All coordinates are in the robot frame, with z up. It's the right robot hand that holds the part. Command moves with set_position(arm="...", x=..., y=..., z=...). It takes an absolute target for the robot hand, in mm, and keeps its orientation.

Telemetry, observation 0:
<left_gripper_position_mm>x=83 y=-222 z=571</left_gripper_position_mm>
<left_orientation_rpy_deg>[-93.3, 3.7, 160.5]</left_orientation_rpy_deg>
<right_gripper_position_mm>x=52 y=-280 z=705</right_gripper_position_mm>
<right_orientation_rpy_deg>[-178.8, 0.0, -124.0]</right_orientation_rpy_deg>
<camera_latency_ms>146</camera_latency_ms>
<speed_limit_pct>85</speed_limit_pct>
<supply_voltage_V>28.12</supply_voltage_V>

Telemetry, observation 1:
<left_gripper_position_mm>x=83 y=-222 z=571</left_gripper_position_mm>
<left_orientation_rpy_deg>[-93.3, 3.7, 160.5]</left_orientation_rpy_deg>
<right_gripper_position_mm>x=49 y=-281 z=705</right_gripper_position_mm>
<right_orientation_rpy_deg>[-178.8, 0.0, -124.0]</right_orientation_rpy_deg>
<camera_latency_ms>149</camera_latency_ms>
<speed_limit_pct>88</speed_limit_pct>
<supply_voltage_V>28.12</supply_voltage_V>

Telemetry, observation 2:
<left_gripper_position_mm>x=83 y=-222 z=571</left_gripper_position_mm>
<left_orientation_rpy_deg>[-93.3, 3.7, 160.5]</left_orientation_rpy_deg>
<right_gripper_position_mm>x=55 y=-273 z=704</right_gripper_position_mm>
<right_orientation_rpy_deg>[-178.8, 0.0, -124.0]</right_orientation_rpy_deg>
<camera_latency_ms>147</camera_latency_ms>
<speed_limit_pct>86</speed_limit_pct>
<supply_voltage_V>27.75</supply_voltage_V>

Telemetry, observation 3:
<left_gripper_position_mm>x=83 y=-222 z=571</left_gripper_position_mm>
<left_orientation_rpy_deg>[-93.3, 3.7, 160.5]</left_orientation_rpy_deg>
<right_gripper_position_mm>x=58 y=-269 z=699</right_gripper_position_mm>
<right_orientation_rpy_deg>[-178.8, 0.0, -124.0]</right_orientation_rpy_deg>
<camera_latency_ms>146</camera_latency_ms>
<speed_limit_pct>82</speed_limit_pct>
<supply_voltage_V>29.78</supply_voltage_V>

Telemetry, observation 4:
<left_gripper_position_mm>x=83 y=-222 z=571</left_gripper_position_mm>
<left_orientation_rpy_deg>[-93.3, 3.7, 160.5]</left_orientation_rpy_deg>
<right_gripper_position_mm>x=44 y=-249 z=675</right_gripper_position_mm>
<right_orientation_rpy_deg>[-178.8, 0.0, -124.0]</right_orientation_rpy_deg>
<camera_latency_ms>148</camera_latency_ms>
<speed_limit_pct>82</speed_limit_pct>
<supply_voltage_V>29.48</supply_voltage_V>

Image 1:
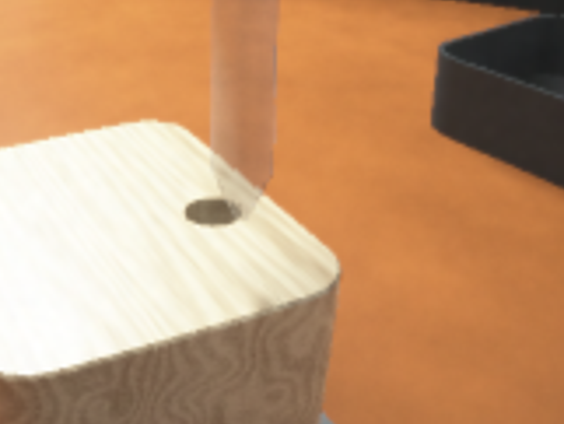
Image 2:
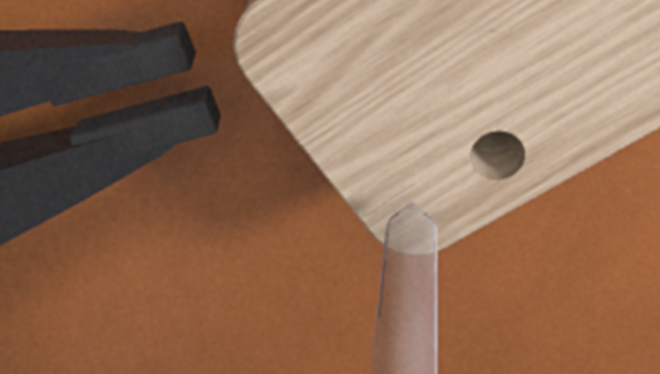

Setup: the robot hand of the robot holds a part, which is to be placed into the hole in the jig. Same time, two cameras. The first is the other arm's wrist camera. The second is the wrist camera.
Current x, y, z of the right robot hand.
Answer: x=44 y=-249 z=675

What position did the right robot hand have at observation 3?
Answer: x=58 y=-269 z=699

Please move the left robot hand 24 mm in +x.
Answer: set_position(arm="left", x=107, y=-222, z=571)
